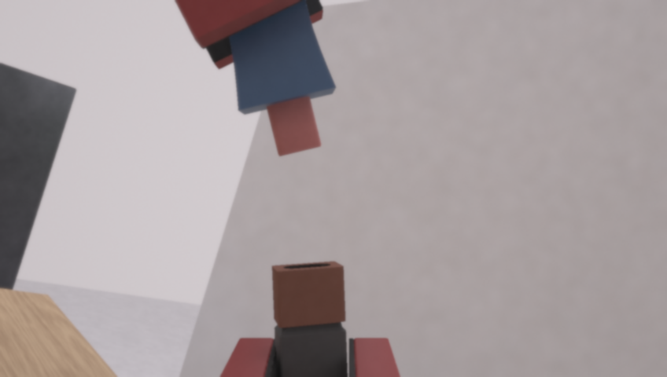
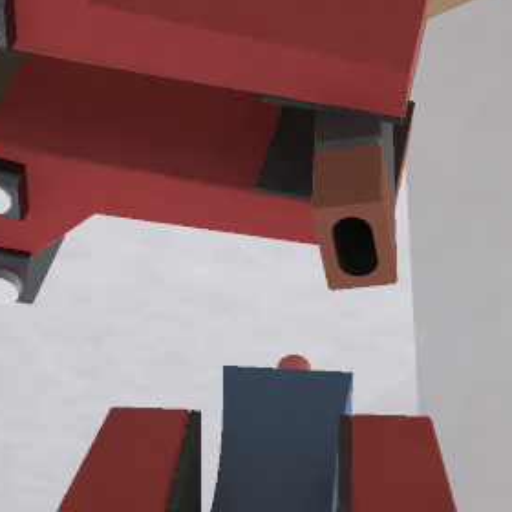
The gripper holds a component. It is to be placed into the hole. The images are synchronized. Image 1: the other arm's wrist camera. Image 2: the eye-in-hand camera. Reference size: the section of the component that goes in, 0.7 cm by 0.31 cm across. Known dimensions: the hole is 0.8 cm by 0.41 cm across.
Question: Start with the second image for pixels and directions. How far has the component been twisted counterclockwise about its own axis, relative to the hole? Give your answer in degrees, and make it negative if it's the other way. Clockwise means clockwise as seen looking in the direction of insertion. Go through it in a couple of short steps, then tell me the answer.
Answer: Across its leading end, its midline runs from (276, 384) to (311, 386)
Matched to the hole, that would run from (277, 387) to (311, 384)
So it's rolled about 10° clockwise
Answer: -10
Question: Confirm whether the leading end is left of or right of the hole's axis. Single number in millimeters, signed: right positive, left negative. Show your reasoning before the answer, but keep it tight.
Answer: Leading end at (294, 385), hole at (355, 247)
Gap along the axis ≈ 18.9 mm
Pushed straight in, it lands at (301, 242)
Its miss has a component of 53.7 px left
Scale that way ≈ 10.03 px/mm
Offset = 53.7 / 10.03 = 5.4 mm
Answer: -5.4
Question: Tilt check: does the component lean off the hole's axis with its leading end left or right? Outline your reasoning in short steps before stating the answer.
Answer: Leading end at (294, 385)
10 mm back along its center line: (285, 458)
If it were straight, that would be at (289, 476)
The difference has a component of 4.5 px left
At about 12.04 px/mm, that's 4.5 / 12.04 = 0.4 mm
Its tail end leans asin(0.4 / 10) = 2° that way, so its leading end points right
Answer: Right
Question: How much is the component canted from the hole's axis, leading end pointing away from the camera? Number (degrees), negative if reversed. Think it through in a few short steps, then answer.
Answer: Leading end at (294, 385)
10 mm back along its center line: (285, 458)
If it were straight, that would be at (289, 476)
The difference has a component of 15.9 px toward the camera
At about 7.96 px/mm, that's 15.9 / 7.96 = 2.0 mm
Its tail end leans asin(2.0 / 10) = 12° that way, so its leading end points away from the camera
Answer: 12
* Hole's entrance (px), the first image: (307, 266)
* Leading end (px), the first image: (300, 151)
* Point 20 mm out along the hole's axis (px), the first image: (302, 146)
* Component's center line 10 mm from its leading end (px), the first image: (285, 89)
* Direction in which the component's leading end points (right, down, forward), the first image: [0.23, 0.97, 0.07]
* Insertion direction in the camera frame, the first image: [0.04, 1.00, 0.02]
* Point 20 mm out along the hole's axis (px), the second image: (354, 399)
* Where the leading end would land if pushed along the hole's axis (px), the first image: (305, 271)
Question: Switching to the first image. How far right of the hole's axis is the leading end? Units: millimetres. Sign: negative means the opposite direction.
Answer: -0.4
